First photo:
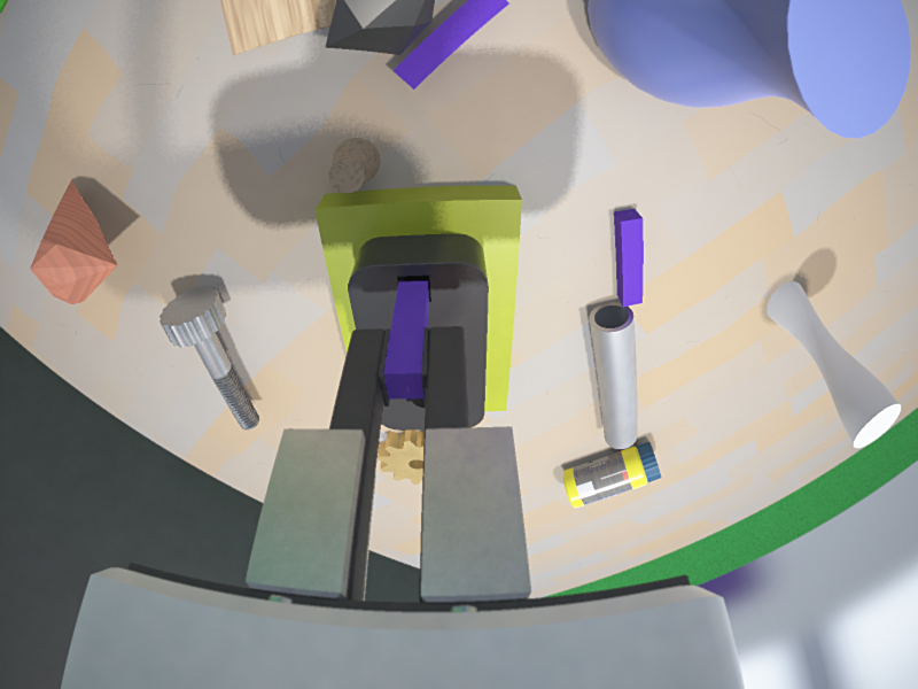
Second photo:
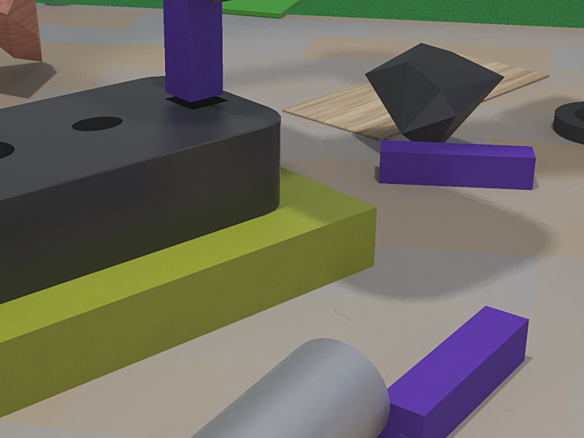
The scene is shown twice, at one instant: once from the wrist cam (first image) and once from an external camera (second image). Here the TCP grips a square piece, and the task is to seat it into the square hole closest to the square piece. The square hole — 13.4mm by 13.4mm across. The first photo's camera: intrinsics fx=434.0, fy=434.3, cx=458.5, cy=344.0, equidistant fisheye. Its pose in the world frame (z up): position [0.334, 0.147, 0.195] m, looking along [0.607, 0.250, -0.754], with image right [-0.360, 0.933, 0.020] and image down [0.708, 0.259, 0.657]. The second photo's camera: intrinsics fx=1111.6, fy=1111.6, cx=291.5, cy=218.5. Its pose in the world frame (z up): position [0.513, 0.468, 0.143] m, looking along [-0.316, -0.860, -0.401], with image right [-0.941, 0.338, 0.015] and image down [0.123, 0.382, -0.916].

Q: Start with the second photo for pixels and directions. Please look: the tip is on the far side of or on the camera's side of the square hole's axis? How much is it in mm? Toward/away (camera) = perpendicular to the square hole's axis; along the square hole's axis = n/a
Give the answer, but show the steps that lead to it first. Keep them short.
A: The second photo: tip at [194, 93], square hole at [196, 99]
The first photo: tip at [414, 293], square hole at [414, 289]
Let g be the gap along the axis, d the offset away from the second photo's camera, and s the offset to the right in the second photo
s ≈ -0.6 mm
In the second photo it looks 1.8 mm out along the axis: 0.95 g + 0.3 d = 1.8
In the first photo it looks 0.2 mm across the axis (right is positive): -0.89 d + 0.46 s = 0.2
Solving: g = 2.1 mm, d = -0.5 mm
=> camera's side, 0.5 mm

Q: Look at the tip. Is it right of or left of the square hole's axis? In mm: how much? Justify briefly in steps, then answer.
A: Tip at [194, 93], square hole at [196, 99]
Gap along the axis ≈ 2.1 mm
Pushed straight in, it lands at [194, 100]
Its miss has a component of 2.0 px left
Scale that way ≈ 3.46 px/mm
Offset = 2.0 / 3.46 = 0.6 mm
=> left, 0.6 mm
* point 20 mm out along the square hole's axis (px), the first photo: [411, 318]
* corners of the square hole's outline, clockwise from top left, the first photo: [396, 276], [429, 275], [431, 301], [400, 302]
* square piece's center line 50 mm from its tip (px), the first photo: [404, 380]
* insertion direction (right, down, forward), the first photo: [-0.02, -0.66, 0.75]
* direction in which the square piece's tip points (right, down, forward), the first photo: [-0.02, -0.65, 0.76]
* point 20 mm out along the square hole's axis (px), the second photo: [195, 31]
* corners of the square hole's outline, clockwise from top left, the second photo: [164, 98], [200, 90], [229, 100], [192, 109]
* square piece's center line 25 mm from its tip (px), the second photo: [192, 7]
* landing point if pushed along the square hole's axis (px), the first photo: [414, 290]
